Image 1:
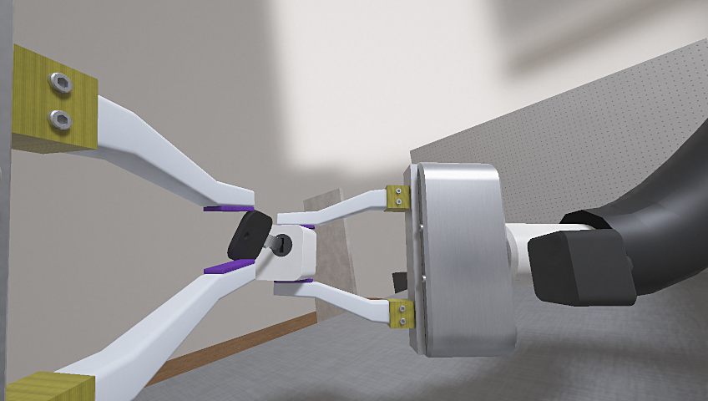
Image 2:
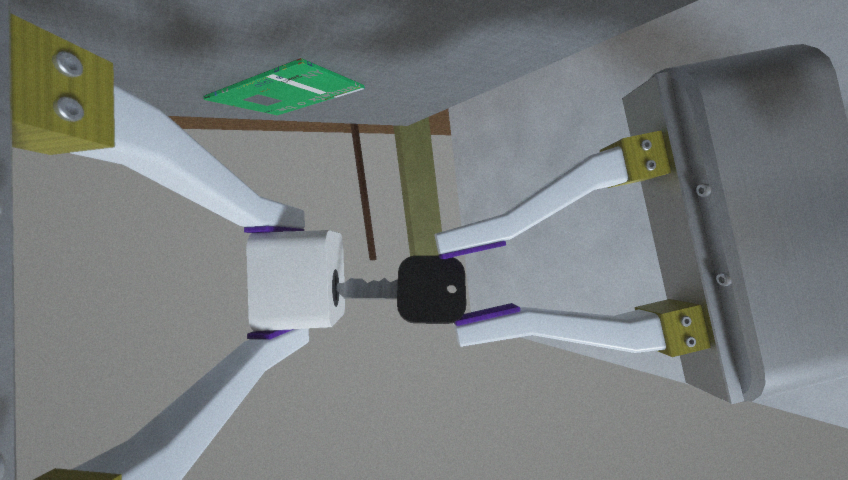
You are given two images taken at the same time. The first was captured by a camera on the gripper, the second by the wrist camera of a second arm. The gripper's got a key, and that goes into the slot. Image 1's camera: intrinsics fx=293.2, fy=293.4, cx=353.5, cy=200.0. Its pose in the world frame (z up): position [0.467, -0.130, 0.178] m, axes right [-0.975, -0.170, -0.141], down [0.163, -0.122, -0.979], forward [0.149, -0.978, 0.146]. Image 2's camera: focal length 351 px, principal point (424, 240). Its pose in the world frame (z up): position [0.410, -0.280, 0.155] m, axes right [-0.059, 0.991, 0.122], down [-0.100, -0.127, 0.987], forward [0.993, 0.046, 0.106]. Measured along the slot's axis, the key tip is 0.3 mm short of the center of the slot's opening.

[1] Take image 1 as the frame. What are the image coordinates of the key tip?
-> (279, 245)
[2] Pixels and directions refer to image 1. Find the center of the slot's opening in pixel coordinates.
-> (281, 245)
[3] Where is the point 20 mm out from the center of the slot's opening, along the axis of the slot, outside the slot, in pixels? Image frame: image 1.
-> (267, 243)
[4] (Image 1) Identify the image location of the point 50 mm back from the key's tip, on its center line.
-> (238, 232)
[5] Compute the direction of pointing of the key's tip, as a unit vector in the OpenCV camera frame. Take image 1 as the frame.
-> [0.15, 0.27, 0.95]
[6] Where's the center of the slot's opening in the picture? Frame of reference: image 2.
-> (335, 287)
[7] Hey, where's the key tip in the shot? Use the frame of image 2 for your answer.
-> (337, 287)
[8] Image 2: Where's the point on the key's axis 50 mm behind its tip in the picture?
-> (464, 289)
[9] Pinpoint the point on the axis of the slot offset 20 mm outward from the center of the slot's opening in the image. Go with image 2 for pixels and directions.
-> (387, 285)
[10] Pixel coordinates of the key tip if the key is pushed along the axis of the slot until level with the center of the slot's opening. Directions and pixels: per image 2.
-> (336, 287)
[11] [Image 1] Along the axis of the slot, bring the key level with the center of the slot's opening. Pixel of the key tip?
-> (279, 245)
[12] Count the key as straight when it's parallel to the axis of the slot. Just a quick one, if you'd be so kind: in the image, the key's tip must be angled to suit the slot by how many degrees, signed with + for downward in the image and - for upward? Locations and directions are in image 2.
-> +4°
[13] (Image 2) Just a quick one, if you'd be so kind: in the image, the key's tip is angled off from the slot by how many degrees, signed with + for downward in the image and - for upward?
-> -4°
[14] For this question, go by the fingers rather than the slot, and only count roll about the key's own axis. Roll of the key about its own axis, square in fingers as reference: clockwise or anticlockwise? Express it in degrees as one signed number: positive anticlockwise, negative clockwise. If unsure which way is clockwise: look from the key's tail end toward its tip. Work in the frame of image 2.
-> -22
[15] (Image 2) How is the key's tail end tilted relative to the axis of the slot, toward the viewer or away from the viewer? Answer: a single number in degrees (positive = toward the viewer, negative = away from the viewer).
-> 2
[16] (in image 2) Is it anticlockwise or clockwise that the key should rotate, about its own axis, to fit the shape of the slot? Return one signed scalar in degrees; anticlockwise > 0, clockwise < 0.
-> 22
